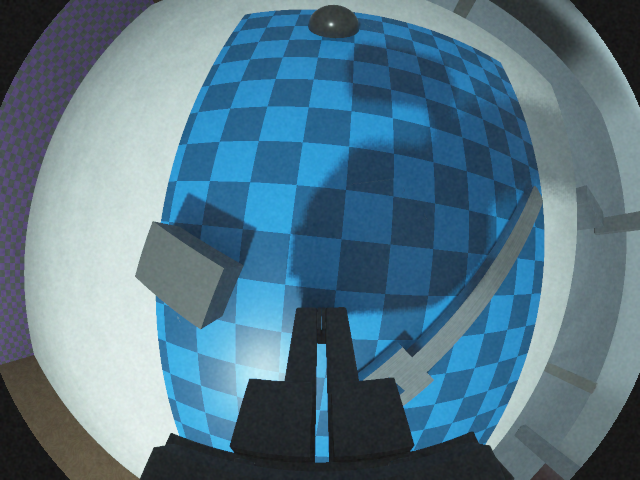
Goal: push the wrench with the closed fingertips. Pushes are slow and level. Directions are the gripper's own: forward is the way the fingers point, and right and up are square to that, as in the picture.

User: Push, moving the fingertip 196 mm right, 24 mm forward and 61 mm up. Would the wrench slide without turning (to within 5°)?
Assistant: No.

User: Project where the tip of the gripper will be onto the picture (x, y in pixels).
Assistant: (538, 212)

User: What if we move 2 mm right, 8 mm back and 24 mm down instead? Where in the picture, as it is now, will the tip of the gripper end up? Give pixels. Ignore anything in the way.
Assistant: (325, 353)
